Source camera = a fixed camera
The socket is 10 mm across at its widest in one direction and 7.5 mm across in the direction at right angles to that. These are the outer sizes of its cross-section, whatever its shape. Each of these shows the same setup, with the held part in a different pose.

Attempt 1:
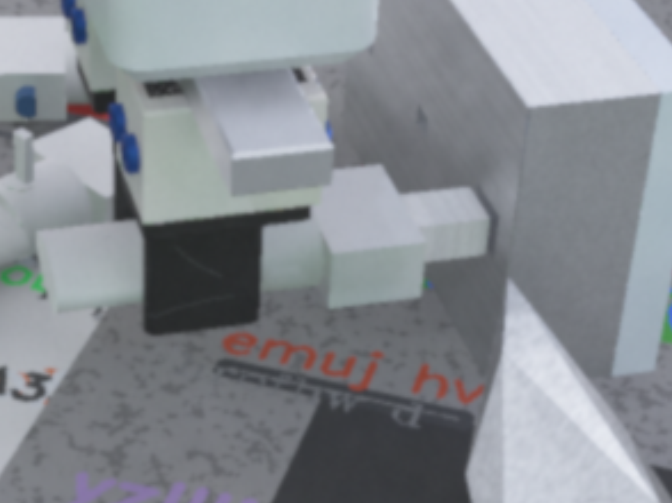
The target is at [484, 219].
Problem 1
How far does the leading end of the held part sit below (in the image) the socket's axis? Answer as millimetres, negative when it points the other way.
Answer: 0.0

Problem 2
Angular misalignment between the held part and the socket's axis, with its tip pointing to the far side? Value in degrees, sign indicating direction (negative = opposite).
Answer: 0.0

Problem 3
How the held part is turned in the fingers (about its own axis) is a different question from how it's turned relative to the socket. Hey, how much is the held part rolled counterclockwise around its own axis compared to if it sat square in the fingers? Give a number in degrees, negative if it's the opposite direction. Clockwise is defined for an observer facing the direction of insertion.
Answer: 0.0

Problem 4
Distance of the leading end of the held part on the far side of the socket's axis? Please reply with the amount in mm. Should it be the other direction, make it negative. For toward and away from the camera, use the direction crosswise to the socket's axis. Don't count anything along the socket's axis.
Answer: 0.0

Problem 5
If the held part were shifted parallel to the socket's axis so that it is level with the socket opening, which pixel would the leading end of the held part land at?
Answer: [484, 219]

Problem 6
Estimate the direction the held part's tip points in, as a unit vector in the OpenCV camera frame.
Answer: [0.96, -0.13, 0.24]

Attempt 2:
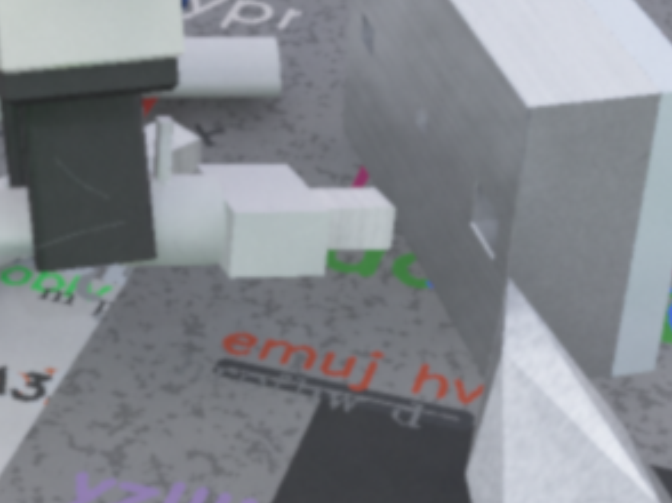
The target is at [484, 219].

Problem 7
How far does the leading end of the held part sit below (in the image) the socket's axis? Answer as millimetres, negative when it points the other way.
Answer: -2.1

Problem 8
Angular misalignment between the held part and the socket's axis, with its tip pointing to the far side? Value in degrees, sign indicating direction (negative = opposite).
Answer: 3.4

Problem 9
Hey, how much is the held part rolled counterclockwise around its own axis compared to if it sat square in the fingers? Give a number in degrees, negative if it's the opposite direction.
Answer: -13.0

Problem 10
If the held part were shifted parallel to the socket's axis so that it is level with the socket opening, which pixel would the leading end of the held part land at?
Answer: [482, 206]

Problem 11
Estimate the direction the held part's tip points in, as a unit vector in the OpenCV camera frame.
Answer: [0.95, -0.03, 0.30]

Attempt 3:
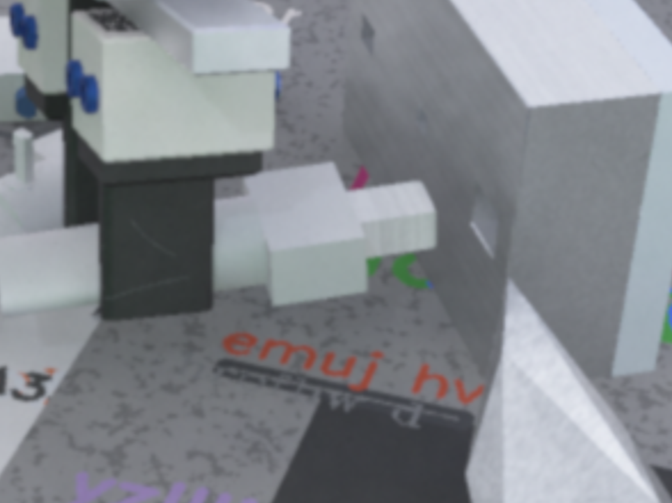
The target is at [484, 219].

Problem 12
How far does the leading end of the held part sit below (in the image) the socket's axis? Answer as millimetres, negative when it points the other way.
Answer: -1.9

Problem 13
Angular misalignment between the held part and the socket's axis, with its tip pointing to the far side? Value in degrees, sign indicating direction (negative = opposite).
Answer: -5.8

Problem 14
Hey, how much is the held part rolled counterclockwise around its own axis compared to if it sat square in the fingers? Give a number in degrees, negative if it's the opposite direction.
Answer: -12.1

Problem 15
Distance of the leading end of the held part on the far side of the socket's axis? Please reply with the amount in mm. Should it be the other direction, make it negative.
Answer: 3.7

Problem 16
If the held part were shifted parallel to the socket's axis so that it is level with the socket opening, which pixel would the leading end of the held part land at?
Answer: [475, 208]

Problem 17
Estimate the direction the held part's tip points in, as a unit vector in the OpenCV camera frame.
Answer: [0.98, -0.16, 0.14]

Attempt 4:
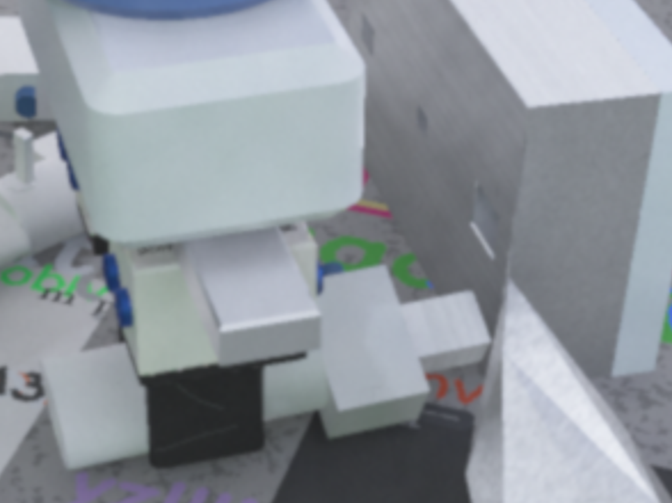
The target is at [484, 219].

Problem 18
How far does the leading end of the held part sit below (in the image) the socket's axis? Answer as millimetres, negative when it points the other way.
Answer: 16.2

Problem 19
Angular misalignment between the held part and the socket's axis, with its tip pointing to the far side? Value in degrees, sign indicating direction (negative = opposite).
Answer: 0.3

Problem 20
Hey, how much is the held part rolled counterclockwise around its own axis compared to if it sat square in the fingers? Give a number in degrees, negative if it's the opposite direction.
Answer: -26.7

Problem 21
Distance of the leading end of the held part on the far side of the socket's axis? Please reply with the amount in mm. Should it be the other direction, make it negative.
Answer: 1.6

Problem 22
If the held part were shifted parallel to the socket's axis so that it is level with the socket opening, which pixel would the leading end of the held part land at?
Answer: [493, 323]

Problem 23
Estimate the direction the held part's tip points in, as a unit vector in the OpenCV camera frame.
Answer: [0.95, -0.20, 0.24]

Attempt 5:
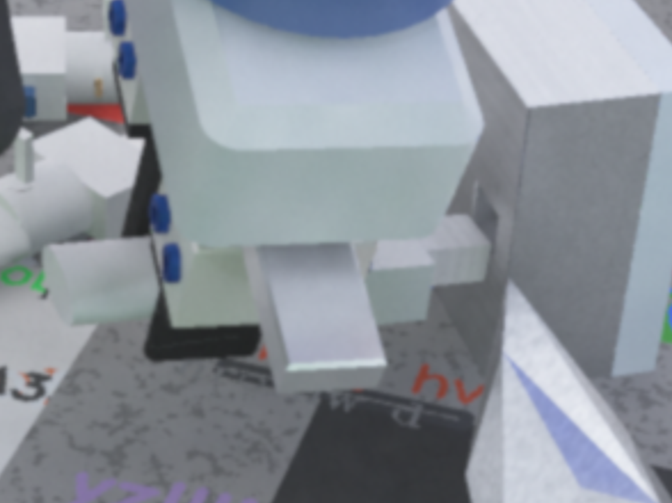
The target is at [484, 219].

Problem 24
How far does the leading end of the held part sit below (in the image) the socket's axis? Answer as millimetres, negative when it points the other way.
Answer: 4.1

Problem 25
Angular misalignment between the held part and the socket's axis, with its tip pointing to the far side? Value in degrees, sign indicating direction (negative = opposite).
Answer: 6.1

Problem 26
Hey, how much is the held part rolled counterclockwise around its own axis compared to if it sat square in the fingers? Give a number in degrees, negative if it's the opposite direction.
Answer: 21.6

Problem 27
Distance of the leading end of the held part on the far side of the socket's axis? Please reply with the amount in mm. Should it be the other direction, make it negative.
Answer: 3.2

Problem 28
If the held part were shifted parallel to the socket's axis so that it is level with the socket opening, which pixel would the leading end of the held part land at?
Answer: [480, 246]

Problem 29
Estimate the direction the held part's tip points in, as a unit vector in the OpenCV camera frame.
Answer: [0.93, -0.10, 0.34]

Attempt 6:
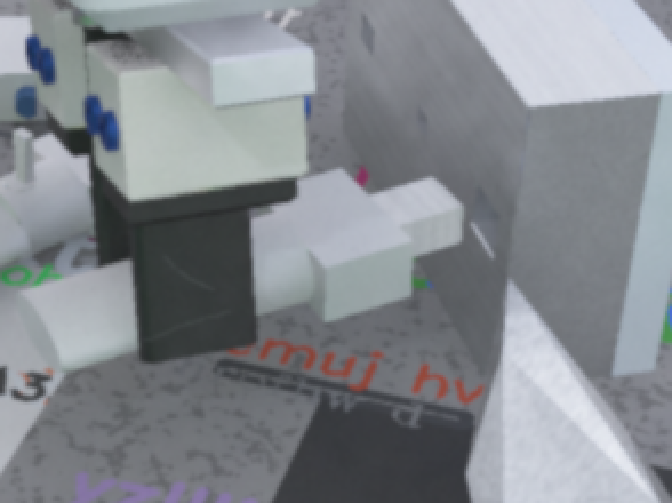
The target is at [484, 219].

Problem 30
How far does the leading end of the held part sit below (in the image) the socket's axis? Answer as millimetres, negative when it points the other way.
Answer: -2.3

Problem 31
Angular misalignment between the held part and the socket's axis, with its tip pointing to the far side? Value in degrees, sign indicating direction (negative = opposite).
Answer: 7.7

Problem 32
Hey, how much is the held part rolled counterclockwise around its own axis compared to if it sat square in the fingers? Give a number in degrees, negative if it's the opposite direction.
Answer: -14.8

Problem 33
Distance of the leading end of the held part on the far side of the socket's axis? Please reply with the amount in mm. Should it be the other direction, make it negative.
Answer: -0.9

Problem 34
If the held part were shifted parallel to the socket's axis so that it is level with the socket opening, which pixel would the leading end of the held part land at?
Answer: [484, 205]

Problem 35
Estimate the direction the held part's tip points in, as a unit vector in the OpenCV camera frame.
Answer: [0.89, -0.29, 0.35]

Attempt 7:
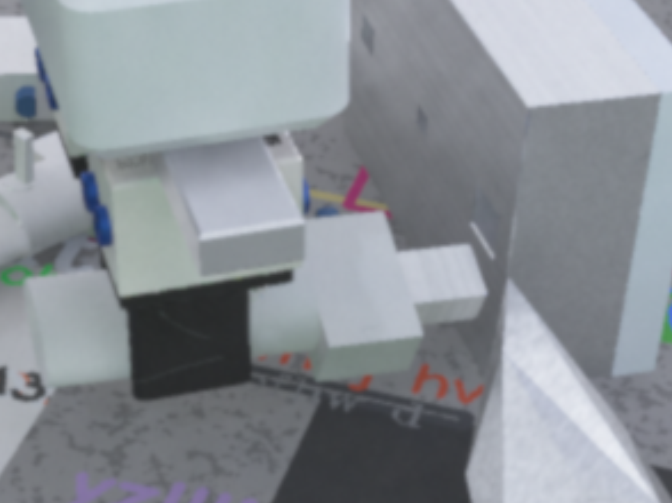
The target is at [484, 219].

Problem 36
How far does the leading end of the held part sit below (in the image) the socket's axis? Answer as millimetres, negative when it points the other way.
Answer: 9.1

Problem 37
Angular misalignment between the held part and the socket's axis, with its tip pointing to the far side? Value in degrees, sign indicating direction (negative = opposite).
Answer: 2.4

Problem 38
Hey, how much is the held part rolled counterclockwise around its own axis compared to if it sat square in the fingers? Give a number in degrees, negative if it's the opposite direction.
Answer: -22.7

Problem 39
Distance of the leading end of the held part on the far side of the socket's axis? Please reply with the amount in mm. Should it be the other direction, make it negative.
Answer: -5.6

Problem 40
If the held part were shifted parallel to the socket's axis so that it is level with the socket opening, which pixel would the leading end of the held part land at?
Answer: [503, 277]

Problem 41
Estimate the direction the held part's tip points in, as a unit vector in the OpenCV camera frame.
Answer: [0.95, -0.12, 0.28]

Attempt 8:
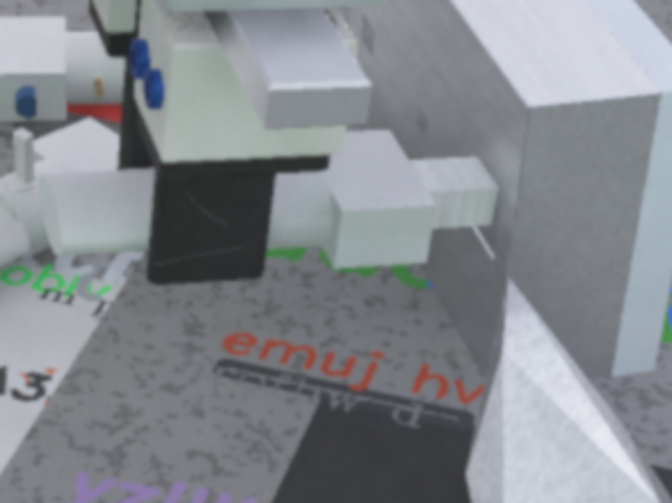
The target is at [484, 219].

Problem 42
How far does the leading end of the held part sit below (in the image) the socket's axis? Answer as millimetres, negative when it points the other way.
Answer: -4.4

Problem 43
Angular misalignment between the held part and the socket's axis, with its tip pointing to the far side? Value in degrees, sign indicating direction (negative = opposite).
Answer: 2.5

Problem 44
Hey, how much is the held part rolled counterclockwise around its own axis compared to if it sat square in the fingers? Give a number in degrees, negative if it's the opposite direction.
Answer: 0.3

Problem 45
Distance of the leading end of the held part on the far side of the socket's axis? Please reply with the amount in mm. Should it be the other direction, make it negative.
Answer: -3.1

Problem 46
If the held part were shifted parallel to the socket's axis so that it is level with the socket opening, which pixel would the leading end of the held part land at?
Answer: [488, 190]

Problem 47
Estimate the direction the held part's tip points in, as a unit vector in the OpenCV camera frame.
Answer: [0.96, -0.08, 0.28]
